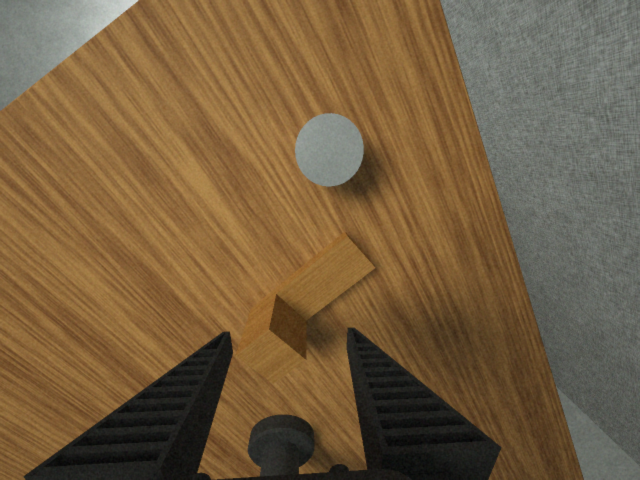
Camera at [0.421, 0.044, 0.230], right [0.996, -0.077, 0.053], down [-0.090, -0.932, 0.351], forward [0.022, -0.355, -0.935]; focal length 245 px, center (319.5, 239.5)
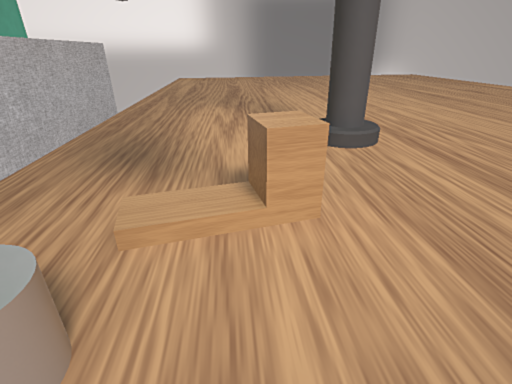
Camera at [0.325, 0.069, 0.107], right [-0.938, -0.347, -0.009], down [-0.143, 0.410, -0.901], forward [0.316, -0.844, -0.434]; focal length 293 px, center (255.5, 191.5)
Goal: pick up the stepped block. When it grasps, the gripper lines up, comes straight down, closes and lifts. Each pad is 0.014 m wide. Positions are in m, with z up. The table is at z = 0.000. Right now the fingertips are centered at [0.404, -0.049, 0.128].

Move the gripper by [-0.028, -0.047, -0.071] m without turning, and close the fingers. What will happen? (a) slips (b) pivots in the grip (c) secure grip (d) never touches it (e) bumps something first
a

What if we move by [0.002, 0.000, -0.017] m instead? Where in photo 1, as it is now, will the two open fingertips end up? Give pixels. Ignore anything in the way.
[243, 320] and [346, 317]

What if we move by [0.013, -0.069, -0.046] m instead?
[282, 365] and [357, 362]
